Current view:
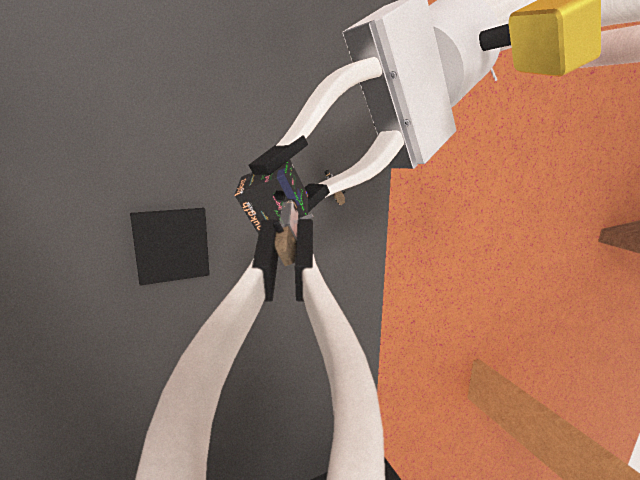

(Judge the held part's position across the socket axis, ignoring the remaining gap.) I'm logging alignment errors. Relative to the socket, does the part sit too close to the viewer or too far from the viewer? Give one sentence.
It sits too close to the viewer.
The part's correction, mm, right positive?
-6.2 mm
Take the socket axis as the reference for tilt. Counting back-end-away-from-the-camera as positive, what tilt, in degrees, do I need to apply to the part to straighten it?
2.5 degrees
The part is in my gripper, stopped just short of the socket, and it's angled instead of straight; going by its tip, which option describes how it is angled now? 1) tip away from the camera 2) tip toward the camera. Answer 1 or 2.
1
